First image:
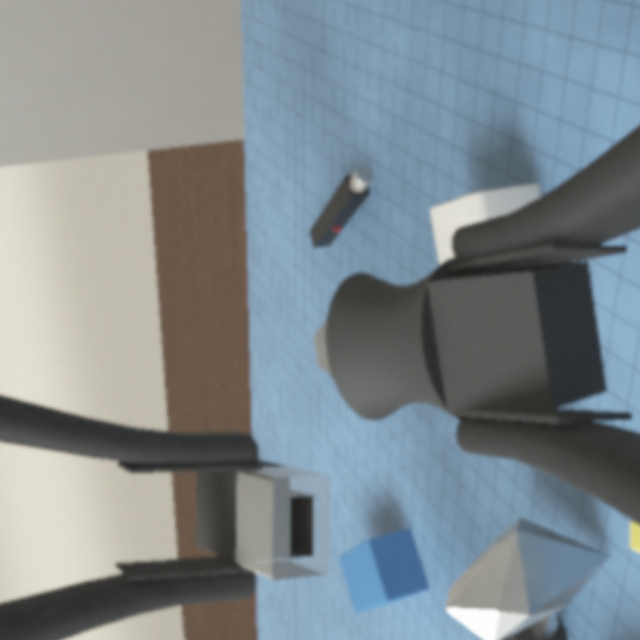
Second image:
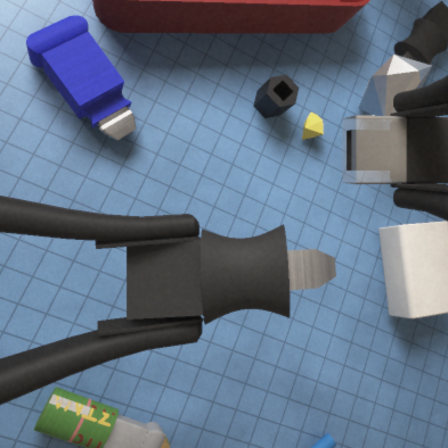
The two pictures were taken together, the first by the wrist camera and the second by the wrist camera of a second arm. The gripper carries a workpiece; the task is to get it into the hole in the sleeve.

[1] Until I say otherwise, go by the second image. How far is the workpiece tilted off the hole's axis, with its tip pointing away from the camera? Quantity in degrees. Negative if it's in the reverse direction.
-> -7
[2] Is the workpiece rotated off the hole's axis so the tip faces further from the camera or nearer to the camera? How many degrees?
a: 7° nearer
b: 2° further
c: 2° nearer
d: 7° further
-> a
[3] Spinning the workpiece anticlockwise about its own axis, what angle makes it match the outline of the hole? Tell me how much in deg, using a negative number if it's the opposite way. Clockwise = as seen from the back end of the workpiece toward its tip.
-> -11
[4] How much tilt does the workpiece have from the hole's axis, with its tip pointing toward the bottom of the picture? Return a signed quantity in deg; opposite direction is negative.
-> -2
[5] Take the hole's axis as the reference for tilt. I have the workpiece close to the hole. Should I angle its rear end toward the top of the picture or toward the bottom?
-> Top
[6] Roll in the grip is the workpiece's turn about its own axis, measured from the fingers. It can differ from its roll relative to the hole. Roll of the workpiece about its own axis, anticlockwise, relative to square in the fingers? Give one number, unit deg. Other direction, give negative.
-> 9
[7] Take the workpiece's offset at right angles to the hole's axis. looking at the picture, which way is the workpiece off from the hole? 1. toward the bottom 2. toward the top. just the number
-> 1
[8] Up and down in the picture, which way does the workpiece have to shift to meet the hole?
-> Up
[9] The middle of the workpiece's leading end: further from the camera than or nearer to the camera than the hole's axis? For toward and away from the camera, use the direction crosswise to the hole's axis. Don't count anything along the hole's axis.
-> Further
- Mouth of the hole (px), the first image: (301, 526)
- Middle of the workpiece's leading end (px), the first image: (319, 349)
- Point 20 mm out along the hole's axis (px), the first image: (348, 541)
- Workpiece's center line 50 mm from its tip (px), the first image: (483, 339)
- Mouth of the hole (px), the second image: (349, 150)
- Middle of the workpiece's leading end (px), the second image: (334, 266)
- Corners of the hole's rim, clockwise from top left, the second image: (346, 130), (351, 129), (351, 170), (346, 170)
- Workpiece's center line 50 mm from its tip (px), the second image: (191, 277)
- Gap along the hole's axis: 5 mm
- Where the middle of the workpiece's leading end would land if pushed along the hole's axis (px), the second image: (347, 266)
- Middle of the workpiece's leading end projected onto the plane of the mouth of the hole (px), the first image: (309, 349)
